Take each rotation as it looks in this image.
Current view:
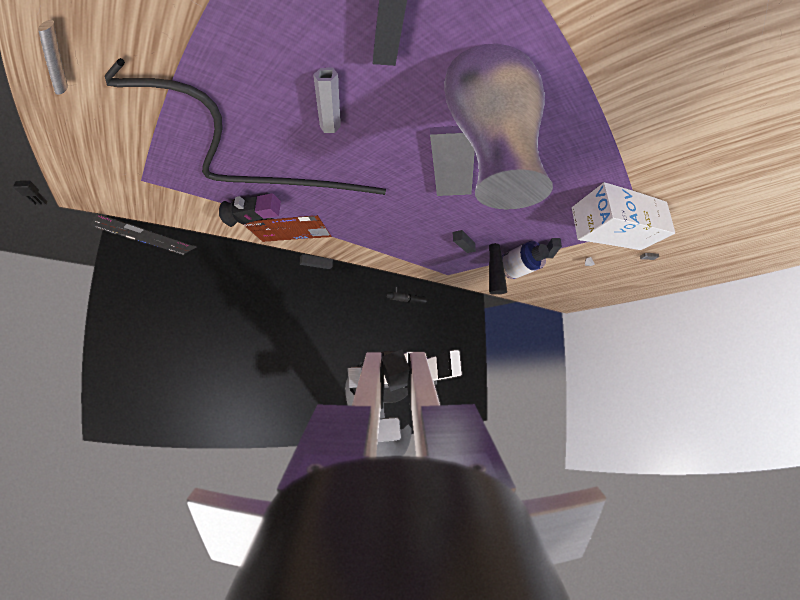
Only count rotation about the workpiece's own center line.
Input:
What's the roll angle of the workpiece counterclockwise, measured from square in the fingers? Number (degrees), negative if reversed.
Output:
20.3

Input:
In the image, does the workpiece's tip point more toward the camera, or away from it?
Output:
away

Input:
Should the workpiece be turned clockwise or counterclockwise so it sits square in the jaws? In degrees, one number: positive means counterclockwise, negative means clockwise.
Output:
-20.3
